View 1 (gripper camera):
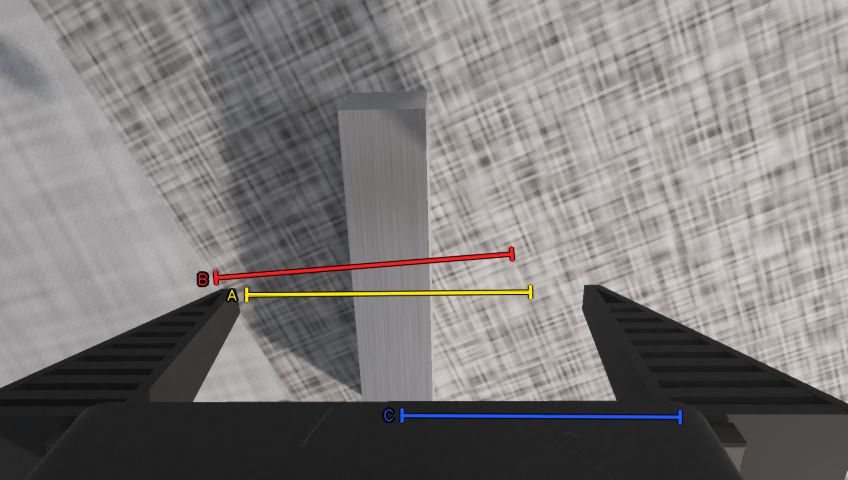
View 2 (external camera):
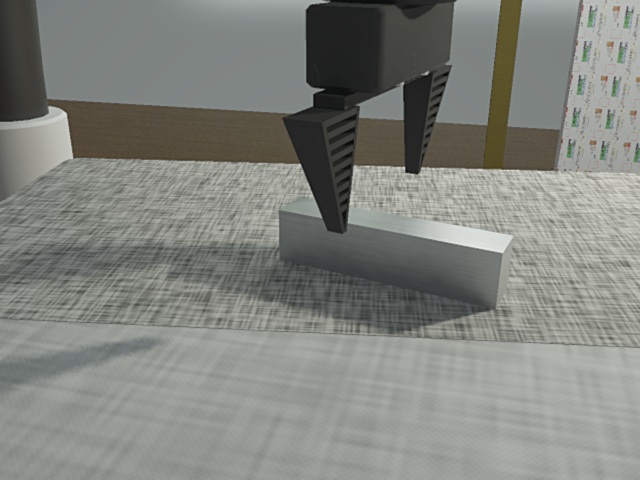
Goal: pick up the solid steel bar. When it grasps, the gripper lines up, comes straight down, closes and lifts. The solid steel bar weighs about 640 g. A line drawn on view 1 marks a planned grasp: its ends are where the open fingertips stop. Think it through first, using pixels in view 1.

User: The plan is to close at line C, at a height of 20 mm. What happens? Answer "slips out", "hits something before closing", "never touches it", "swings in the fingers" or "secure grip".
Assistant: Open fingertips: [402, 415] and [680, 417]
Way in: a finger hits the solid steel bar at [387, 425].
Answer: hits something before closing
